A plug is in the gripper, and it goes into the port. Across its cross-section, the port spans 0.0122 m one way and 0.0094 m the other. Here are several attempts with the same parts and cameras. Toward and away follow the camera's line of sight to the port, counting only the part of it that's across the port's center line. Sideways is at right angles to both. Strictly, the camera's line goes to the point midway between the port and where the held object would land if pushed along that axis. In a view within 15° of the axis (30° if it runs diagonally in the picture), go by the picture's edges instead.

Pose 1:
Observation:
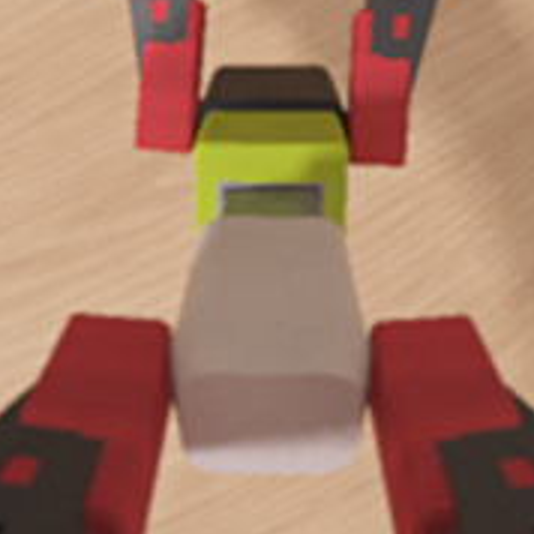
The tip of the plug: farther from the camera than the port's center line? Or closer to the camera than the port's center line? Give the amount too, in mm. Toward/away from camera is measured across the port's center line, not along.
0.0 mm

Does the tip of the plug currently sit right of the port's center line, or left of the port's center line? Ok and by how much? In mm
0.0 mm

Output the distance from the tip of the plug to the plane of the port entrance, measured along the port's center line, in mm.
0.1

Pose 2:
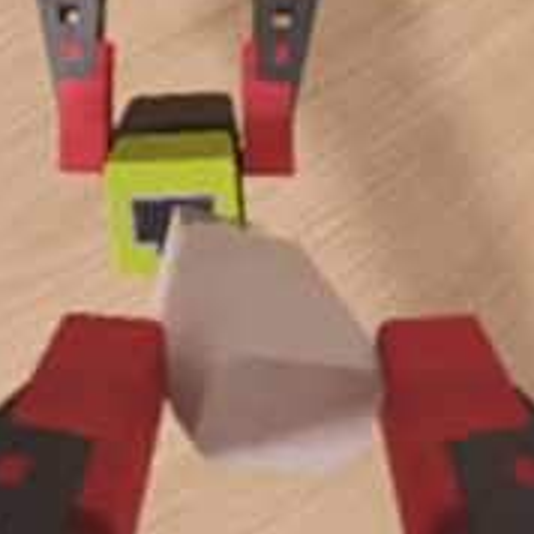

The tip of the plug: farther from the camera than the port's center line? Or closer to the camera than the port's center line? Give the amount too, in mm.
4.4 mm closer

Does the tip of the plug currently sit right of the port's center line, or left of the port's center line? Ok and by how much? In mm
5.6 mm right

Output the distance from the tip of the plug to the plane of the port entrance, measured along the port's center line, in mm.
16.2

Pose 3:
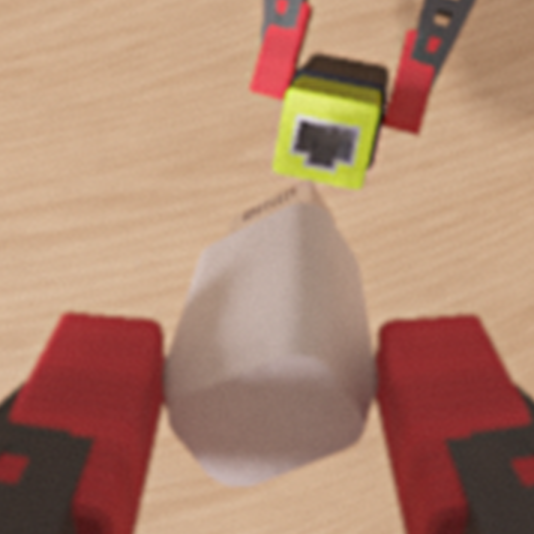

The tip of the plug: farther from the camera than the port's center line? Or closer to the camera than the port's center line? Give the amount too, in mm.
5.5 mm closer

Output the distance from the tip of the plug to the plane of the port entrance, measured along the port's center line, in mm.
59.7

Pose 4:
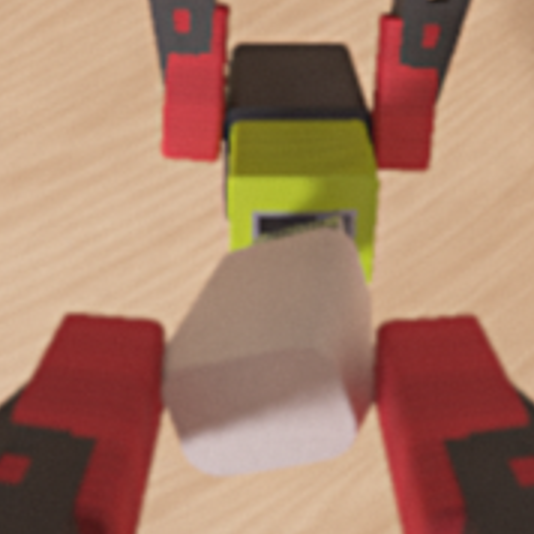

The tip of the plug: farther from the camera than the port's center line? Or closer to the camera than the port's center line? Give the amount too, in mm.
0.0 mm

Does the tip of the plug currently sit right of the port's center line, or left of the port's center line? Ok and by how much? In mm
0.1 mm left

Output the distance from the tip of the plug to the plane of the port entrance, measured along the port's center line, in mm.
2.6

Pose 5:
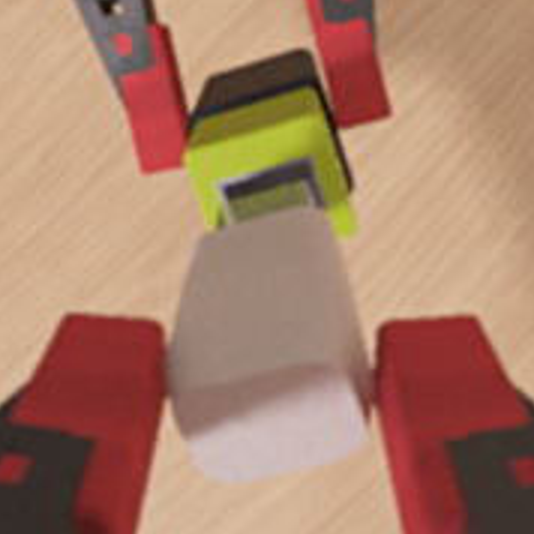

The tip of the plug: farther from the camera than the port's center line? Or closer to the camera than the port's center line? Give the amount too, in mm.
0.2 mm farther

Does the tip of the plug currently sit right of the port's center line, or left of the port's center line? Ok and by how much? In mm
0.2 mm left

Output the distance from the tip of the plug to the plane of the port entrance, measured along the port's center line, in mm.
5.7

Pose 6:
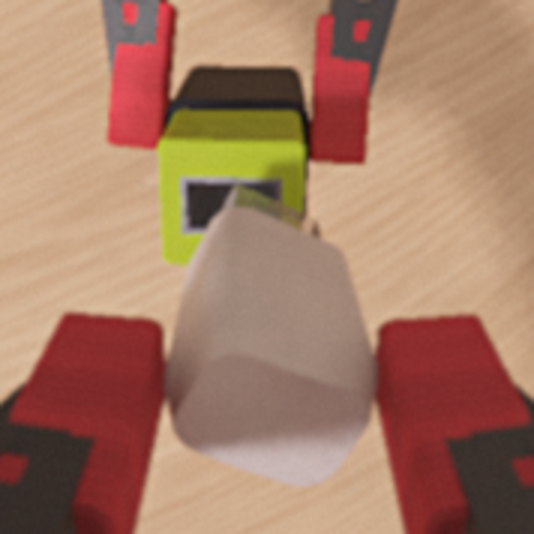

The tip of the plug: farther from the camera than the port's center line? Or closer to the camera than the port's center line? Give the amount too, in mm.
0.4 mm closer

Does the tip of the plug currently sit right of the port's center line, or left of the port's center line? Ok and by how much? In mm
4.7 mm right

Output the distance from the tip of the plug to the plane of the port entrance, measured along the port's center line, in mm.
5.2

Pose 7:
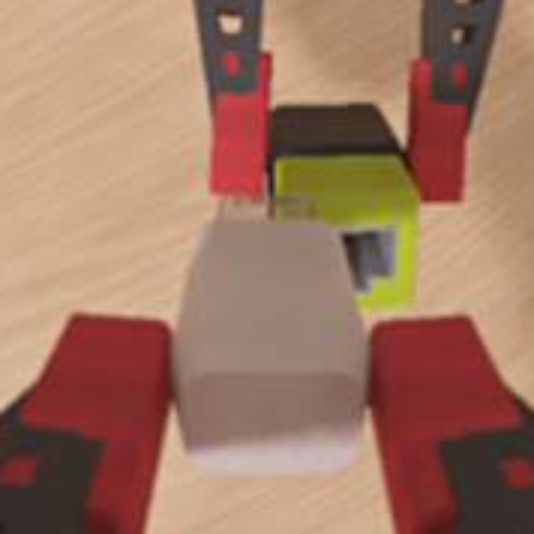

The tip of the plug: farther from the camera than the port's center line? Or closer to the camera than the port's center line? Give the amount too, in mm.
9.5 mm closer

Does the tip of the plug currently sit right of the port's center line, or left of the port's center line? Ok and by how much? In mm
10.3 mm left

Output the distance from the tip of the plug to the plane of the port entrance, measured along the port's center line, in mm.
5.2
